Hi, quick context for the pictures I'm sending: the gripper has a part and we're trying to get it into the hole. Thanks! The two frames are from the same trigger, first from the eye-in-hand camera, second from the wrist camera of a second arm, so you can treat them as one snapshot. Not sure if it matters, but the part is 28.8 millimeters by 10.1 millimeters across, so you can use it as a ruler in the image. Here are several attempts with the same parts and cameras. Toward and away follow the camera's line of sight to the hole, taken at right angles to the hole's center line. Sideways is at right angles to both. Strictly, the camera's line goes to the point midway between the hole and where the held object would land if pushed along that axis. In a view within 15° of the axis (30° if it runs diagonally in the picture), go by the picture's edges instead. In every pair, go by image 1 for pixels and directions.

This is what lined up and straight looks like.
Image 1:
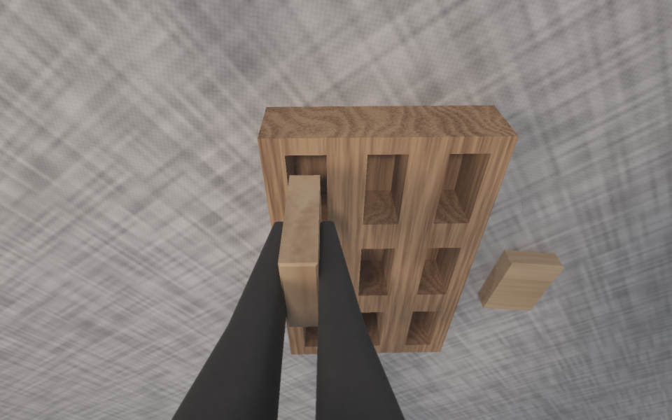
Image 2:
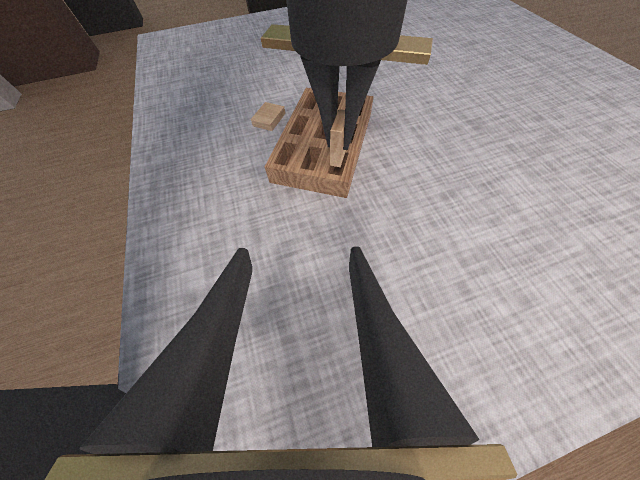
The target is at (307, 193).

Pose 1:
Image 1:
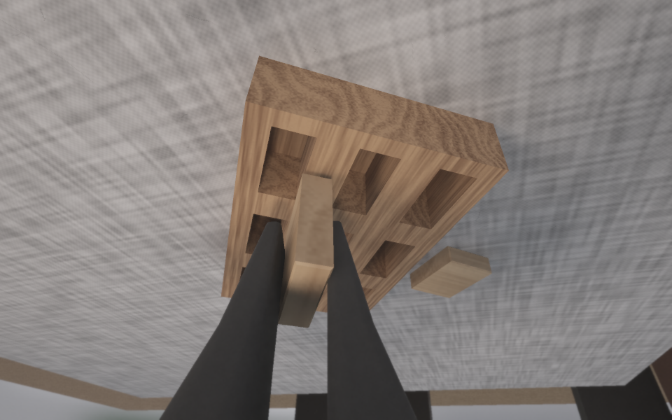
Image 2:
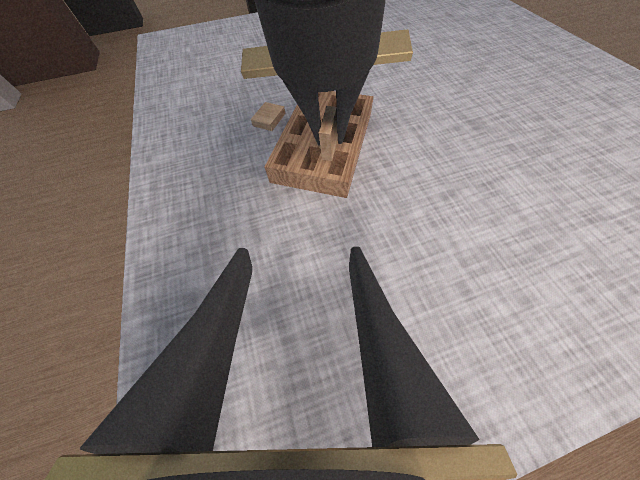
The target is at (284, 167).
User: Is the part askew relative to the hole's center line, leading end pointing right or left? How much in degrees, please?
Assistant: Left, 1°
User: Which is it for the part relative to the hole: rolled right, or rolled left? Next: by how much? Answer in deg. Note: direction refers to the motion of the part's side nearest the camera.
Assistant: Left, 1°
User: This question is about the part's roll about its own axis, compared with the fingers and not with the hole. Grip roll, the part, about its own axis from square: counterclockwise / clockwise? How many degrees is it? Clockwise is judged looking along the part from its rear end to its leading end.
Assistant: Clockwise, 15°
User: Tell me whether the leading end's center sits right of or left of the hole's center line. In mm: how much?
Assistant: Right, 9.9 mm
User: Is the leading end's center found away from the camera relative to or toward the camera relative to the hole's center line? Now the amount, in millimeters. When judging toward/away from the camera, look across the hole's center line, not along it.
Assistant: Away, 11.1 mm
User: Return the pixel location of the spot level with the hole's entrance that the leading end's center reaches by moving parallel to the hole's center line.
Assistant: (309, 191)
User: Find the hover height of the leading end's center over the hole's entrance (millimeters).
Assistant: 7.2 mm

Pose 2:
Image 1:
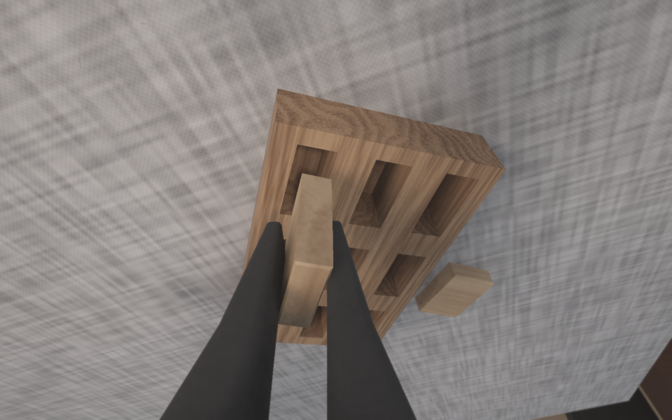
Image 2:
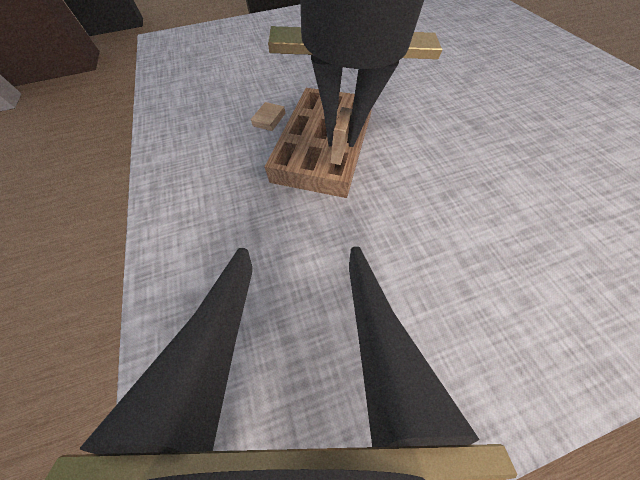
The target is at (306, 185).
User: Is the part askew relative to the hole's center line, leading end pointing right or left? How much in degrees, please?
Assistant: Right, 4°
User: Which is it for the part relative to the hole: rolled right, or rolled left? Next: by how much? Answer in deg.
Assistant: Left, 1°
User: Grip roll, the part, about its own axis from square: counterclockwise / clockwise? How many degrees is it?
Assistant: Clockwise, 15°
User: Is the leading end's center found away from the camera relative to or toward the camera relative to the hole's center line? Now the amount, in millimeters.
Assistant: Away, 2.8 mm
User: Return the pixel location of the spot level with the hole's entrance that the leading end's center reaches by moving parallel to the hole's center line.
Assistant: (307, 190)
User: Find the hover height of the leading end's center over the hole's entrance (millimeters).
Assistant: 9.1 mm

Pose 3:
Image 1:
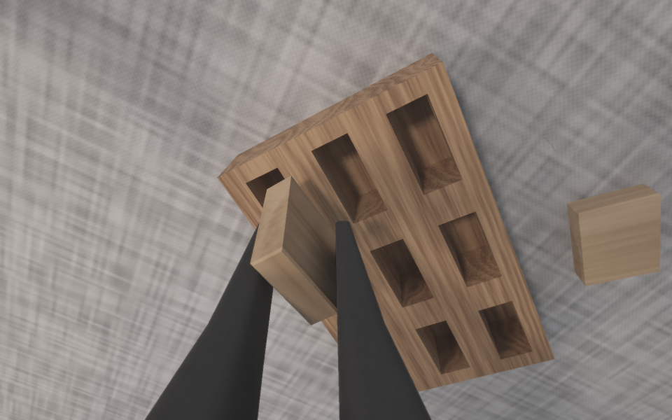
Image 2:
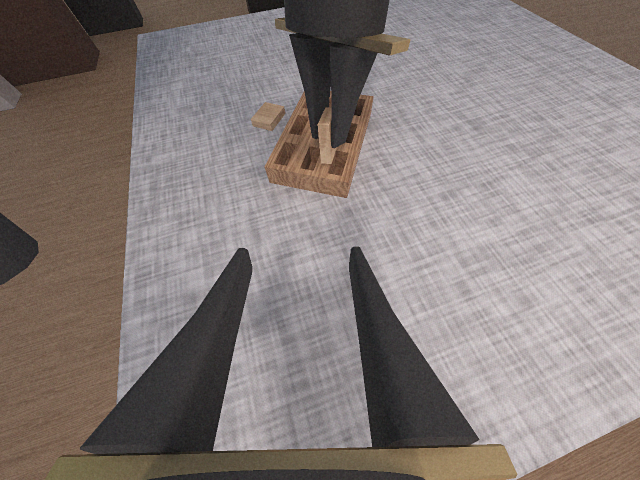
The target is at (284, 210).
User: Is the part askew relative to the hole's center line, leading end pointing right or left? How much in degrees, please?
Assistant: Left, 9°
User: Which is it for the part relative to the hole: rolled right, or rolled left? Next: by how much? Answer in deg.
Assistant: Left, 3°
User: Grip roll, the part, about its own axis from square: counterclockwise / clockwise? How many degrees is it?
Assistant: Counterclockwise, 31°
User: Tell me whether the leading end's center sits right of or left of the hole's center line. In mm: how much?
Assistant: Right, 6.2 mm
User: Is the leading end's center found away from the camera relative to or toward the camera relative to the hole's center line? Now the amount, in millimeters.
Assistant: Toward, 7.3 mm
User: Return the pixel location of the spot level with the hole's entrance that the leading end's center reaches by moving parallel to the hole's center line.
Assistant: (305, 201)
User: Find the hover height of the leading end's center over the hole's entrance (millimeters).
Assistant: 7.6 mm

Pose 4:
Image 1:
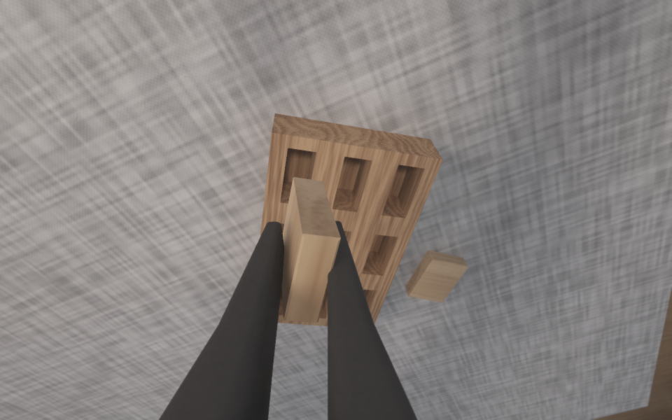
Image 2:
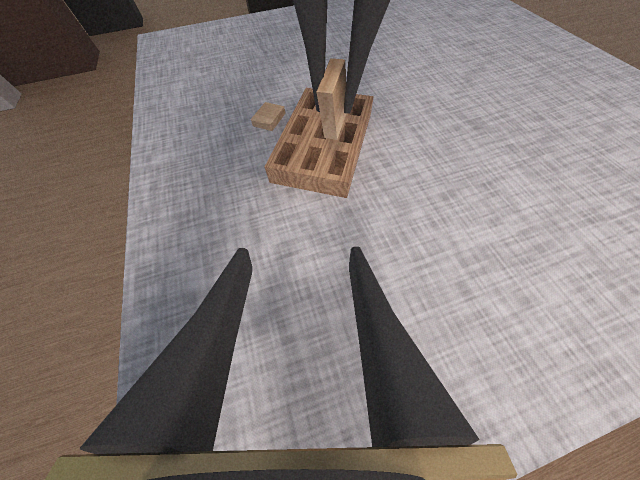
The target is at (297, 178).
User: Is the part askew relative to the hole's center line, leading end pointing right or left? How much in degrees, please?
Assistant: Left, 5°
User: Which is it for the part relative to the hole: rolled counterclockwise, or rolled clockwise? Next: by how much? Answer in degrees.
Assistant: Clockwise, 3°
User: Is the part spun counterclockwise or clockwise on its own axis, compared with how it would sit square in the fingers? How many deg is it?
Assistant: Clockwise, 13°
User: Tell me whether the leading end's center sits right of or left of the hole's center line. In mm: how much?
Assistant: Right, 1.5 mm
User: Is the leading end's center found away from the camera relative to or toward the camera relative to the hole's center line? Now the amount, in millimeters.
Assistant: Toward, 19.4 mm
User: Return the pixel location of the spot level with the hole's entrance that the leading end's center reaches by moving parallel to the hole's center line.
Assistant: (301, 144)
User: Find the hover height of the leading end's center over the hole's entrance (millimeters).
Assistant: 57.2 mm
